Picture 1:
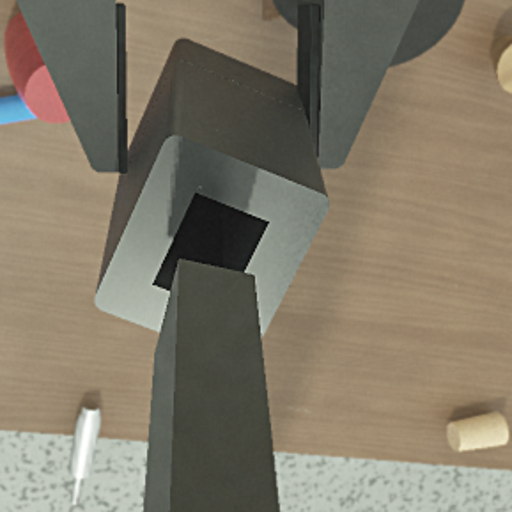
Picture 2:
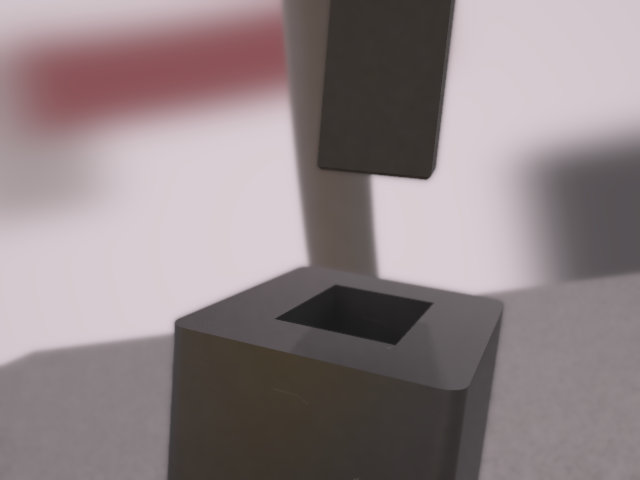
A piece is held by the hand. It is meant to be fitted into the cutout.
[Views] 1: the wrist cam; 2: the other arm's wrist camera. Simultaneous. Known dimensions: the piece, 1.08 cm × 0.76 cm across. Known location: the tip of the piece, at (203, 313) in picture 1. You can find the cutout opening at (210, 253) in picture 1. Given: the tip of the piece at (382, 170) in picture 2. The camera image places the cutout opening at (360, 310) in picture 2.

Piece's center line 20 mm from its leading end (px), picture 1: (204, 429)
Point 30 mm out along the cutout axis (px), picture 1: (211, 412)
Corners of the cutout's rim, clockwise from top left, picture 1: (195, 192), (269, 221), (224, 312), (152, 284)
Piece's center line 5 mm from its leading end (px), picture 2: (388, 101)
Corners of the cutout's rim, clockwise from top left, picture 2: (274, 319), (335, 284), (434, 302), (395, 345)
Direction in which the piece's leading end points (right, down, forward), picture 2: [-0.08, 0.98, 0.18]
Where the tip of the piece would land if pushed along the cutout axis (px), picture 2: (367, 304)
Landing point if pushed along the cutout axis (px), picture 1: (203, 266)

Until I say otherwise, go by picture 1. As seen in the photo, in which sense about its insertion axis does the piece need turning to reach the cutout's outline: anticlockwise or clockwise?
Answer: clockwise

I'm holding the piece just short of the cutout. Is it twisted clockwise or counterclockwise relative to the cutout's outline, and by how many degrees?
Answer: Counterclockwise, 10 degrees.

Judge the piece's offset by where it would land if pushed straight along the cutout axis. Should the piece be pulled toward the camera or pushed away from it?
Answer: pulled

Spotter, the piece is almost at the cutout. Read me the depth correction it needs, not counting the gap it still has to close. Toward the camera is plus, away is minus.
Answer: +1.6 mm

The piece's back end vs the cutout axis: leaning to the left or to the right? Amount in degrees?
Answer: 0°

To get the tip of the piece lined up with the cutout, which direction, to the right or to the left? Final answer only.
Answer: Right

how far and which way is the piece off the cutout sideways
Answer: 0.7 mm left

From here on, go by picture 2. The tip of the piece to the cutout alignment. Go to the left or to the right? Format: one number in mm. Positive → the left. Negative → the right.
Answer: 0.5

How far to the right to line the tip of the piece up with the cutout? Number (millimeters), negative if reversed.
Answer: -0.5

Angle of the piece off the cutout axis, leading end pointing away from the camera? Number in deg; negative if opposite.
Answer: 1
